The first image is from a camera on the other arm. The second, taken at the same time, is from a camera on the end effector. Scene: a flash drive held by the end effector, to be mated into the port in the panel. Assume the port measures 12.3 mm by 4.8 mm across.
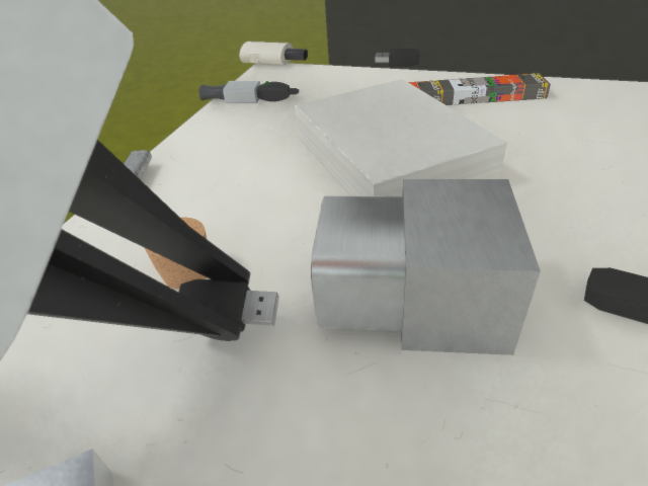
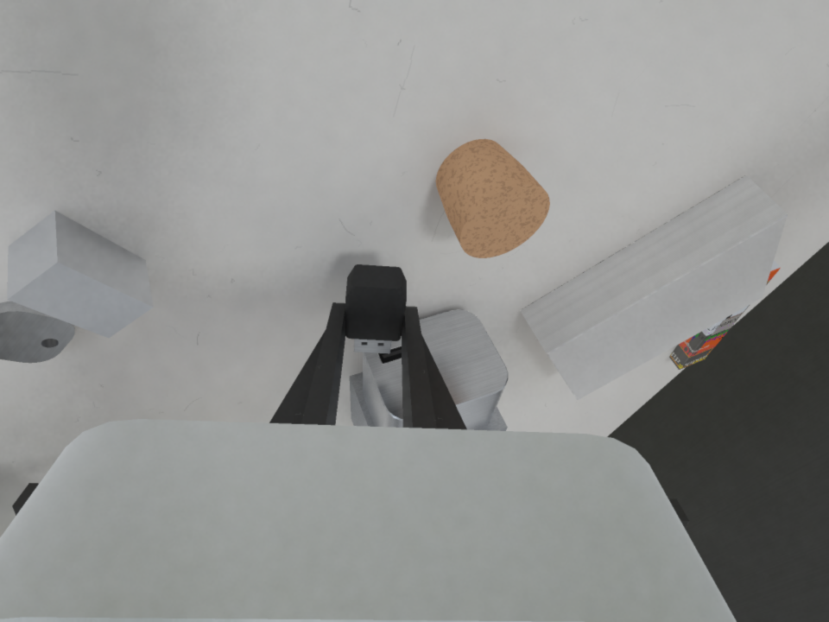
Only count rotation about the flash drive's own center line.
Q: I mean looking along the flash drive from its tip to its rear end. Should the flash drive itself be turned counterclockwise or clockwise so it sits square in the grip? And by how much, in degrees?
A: 0.0 deg
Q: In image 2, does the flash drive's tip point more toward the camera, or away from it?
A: away
